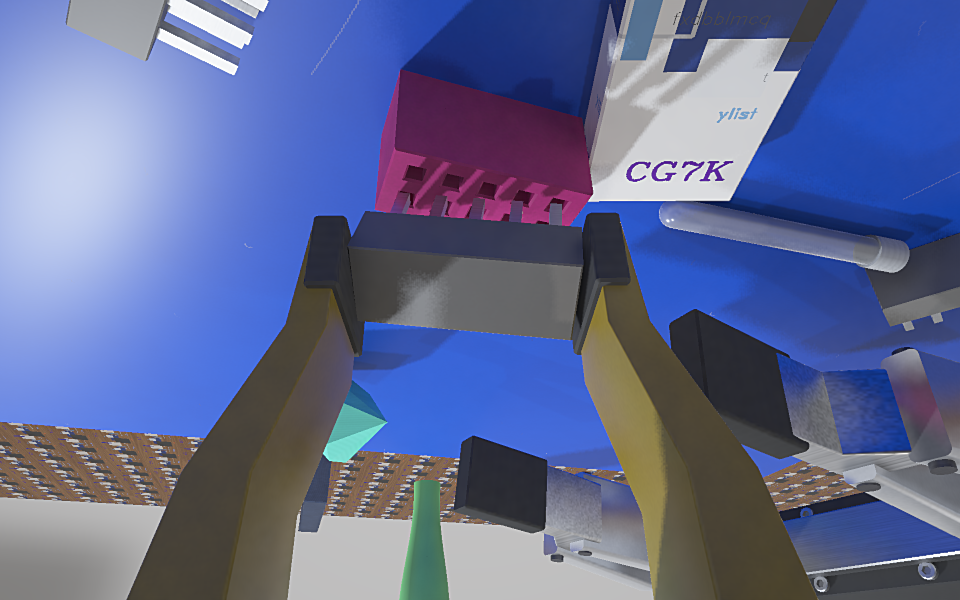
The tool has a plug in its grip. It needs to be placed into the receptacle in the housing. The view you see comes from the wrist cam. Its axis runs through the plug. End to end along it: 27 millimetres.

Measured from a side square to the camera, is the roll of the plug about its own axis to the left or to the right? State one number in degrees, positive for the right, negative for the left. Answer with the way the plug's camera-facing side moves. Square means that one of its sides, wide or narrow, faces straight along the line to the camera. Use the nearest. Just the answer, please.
-9

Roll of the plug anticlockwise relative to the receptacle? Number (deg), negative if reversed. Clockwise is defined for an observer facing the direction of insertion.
19

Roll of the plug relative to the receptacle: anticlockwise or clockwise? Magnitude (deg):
19 degrees anticlockwise

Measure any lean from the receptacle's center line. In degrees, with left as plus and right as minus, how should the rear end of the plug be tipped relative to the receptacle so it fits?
-7°

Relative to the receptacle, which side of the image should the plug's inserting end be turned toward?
Left

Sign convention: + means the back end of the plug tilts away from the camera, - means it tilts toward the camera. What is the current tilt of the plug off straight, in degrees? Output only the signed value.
-21

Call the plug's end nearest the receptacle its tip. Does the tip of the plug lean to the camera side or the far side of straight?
It leans to the far side, by 21°.

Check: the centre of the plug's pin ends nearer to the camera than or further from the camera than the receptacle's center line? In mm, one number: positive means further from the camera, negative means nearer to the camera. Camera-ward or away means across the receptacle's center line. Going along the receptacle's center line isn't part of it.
0.6
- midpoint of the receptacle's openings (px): (482, 203)
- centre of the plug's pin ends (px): (478, 219)
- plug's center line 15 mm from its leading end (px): (470, 258)
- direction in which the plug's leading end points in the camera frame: [0.13, -0.60, 0.79]
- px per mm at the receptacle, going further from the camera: 3.1
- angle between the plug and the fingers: 22 degrees
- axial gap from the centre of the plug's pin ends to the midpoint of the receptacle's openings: 4.2 mm
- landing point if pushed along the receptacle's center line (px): (478, 205)
